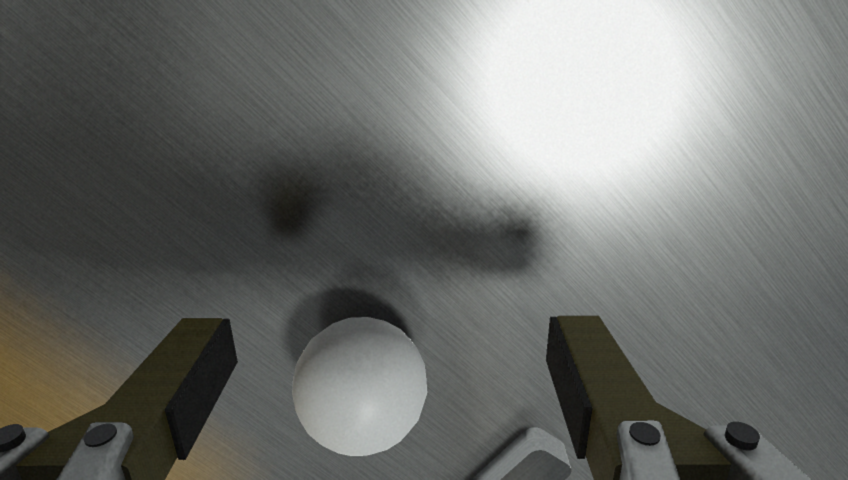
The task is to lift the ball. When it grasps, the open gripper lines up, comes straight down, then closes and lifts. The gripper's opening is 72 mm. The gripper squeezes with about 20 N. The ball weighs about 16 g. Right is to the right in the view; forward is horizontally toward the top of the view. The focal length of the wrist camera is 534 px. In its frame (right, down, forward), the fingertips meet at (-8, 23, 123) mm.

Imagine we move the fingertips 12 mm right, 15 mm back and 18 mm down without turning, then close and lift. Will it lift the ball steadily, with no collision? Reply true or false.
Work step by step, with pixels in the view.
Open fingertips: (309, 348) and (574, 346)
Their height above the table: 17 mm
Way in: a finger hits the ball at (300, 394).
Answer: false
